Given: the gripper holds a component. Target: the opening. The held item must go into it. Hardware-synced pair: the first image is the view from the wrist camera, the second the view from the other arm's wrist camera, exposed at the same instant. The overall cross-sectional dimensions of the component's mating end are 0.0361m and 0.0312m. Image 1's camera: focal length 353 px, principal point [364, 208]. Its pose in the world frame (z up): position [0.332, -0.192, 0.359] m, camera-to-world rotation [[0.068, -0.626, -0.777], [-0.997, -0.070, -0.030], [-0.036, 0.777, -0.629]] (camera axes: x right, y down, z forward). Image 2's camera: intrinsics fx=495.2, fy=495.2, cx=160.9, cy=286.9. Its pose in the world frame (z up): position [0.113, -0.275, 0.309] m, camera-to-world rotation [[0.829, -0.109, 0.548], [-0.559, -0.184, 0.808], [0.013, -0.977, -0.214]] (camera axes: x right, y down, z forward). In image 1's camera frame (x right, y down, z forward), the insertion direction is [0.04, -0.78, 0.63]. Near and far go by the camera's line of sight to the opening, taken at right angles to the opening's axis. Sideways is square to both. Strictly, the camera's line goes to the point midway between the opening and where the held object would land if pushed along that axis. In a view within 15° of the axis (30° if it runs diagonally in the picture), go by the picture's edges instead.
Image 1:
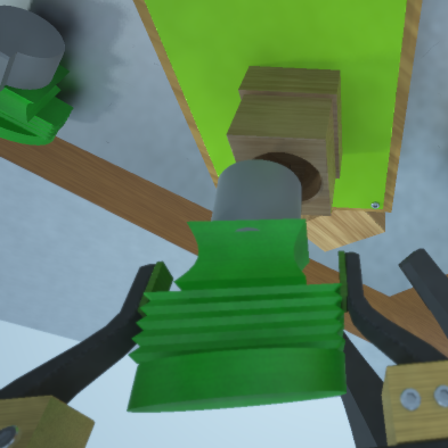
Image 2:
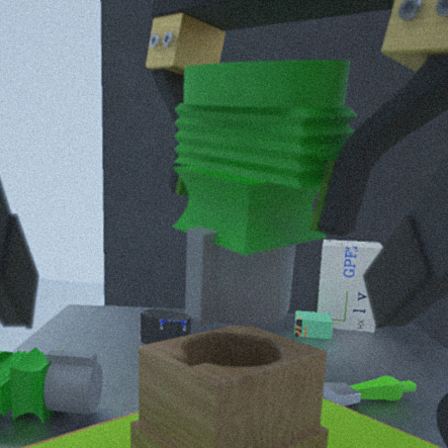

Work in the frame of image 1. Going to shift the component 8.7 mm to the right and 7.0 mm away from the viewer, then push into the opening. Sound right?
Not yet. Tilt the component's rear end 9° to the left and 3° toward the viewer, pivoting on its tip. Twist it 4° anticlockwise, as seen from its rear end. Then make that move, and guide it straight in.
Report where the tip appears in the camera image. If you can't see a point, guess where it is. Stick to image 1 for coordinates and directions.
[261, 184]
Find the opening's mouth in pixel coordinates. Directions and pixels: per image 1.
[284, 180]
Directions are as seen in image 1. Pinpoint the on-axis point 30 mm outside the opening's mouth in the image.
[270, 238]
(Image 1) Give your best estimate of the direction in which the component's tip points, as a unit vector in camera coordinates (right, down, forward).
[-0.09, -0.84, 0.54]
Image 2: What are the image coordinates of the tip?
[241, 307]
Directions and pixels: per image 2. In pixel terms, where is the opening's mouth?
[232, 348]
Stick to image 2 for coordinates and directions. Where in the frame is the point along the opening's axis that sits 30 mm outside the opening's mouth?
[236, 256]
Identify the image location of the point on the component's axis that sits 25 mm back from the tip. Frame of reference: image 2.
[246, 236]
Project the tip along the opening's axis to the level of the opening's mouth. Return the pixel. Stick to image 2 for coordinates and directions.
[240, 338]
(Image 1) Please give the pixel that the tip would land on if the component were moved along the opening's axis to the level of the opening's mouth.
[267, 164]
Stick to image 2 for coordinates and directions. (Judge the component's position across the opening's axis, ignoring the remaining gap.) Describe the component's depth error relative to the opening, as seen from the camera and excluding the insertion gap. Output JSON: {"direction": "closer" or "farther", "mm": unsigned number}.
{"direction": "farther", "mm": 10.9}
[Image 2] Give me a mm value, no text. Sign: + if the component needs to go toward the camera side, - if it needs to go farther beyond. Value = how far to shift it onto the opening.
10.9
